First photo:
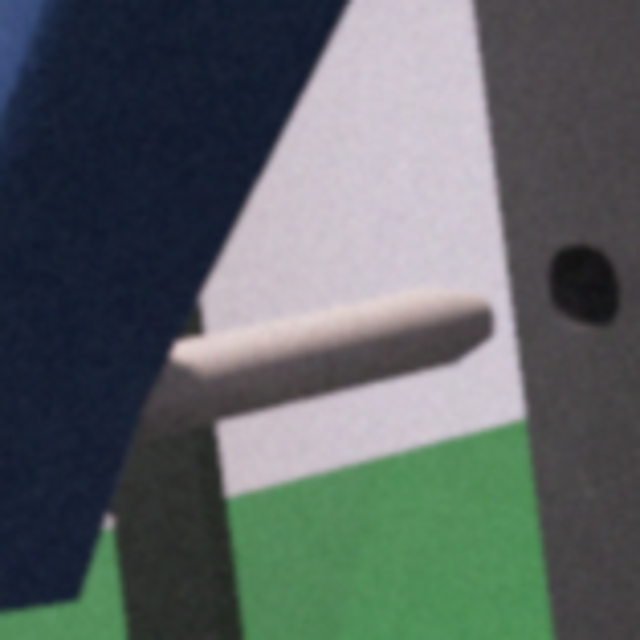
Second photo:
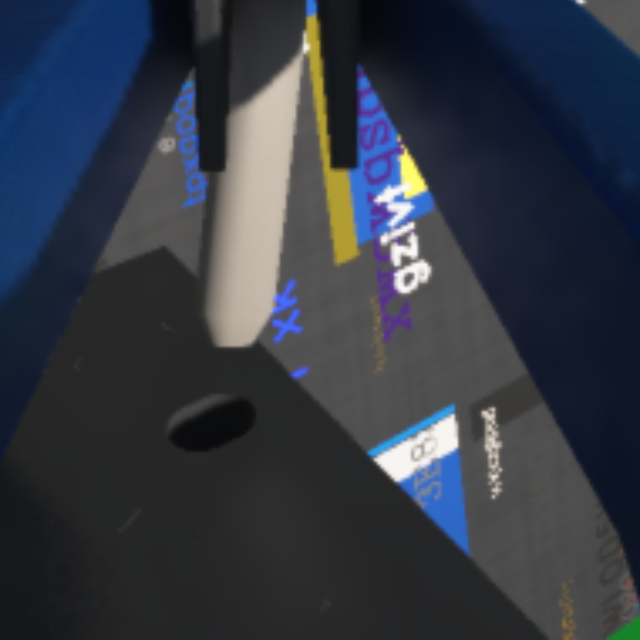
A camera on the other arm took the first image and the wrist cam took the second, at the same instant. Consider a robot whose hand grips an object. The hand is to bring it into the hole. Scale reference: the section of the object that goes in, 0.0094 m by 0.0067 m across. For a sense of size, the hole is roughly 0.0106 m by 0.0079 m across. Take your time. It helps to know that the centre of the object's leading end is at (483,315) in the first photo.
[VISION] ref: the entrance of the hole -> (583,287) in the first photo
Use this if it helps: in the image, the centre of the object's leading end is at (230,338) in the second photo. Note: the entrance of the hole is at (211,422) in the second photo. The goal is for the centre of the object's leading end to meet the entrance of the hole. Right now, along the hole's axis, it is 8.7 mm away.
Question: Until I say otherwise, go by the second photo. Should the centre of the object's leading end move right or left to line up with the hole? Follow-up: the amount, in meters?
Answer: left, 0.0031 m
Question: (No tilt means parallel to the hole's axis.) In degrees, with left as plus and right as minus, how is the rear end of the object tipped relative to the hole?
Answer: -12°
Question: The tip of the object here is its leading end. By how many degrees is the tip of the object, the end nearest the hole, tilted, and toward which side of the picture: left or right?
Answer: 12° to the left
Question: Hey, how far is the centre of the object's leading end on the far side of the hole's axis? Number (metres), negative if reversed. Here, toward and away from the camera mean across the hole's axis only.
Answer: 0.0026
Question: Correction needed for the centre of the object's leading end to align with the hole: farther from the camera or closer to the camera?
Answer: closer
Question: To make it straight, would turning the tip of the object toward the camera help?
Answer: No
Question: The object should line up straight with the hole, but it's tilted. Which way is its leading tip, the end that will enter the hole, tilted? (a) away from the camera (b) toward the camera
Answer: b
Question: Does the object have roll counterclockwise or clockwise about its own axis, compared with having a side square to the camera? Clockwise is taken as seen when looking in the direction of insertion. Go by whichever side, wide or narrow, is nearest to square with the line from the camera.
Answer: counterclockwise
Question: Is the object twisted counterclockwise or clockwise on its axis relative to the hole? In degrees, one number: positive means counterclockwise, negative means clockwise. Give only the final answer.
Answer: -7
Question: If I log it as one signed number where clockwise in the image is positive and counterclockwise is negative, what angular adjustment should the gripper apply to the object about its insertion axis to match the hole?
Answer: -7°
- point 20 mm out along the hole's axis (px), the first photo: (403,326)
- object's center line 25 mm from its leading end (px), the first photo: (214,378)
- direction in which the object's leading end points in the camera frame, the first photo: [0.86, -0.16, 0.49]
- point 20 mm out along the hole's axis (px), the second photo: (194,267)
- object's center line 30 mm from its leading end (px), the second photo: (258,82)
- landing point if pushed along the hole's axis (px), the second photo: (237,403)
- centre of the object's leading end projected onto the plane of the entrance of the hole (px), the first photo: (559,299)
